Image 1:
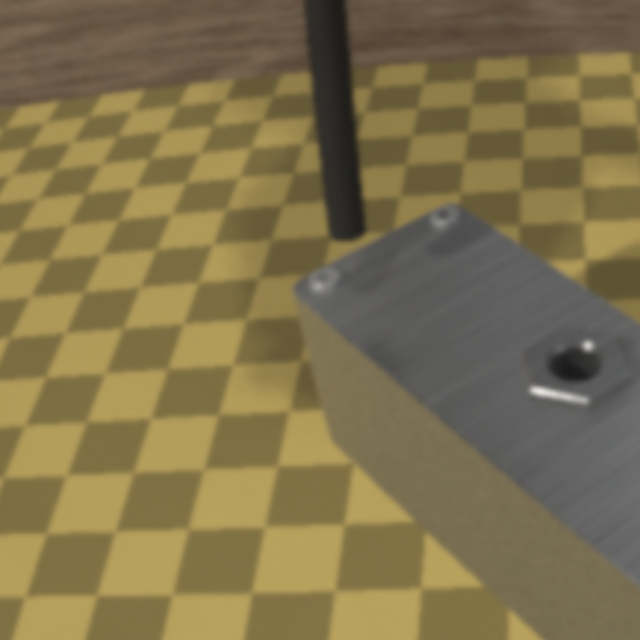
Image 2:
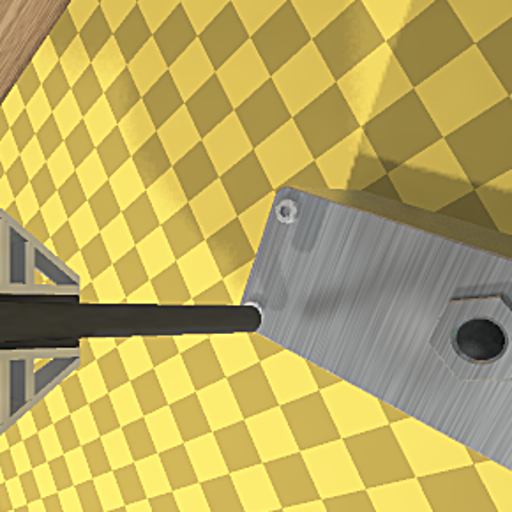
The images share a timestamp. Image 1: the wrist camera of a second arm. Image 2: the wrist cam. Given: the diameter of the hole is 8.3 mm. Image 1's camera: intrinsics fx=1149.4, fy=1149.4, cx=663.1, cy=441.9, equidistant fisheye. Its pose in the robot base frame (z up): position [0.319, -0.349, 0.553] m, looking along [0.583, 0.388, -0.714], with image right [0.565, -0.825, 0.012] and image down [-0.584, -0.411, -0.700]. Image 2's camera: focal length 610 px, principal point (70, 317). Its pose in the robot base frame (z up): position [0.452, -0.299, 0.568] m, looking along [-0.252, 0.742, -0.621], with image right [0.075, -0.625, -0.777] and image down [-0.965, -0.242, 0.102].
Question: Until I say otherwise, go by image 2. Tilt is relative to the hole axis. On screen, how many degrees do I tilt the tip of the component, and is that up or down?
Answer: 5°, up
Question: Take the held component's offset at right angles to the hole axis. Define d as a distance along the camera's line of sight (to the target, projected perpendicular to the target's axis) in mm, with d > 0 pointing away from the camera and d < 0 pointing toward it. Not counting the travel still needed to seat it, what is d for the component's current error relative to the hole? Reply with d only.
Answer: 42
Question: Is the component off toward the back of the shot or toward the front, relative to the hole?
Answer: Toward the back
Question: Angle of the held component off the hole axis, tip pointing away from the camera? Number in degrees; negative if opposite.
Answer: 2
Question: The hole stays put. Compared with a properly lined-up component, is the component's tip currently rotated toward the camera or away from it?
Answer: The tip is rotated 2° away from the camera.
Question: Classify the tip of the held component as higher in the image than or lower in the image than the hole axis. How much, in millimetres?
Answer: higher, 15 mm
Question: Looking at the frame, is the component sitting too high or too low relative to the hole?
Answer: Too high
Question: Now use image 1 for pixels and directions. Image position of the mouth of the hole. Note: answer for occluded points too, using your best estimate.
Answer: (576, 361)
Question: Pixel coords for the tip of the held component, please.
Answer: (347, 232)
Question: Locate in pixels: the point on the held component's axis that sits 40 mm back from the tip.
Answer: (325, 8)
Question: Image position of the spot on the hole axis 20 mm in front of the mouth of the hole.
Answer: (571, 259)
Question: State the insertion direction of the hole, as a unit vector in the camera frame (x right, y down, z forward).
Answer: [-0.01, 0.70, 0.71]
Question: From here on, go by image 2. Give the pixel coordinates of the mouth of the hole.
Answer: (478, 339)
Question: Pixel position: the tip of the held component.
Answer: (249, 318)
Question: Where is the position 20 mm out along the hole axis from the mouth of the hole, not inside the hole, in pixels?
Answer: (437, 354)
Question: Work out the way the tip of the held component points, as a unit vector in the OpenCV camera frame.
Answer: [0.78, -0.01, 0.63]
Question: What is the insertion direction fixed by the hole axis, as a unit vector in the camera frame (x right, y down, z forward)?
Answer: [0.78, -0.10, 0.62]
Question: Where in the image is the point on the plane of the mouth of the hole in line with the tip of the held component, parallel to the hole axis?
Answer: (276, 314)
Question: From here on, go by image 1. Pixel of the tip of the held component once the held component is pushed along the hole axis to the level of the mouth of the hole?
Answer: (357, 284)
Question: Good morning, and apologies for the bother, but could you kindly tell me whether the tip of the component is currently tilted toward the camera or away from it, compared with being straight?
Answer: Toward
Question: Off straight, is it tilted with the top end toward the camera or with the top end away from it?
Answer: Top away
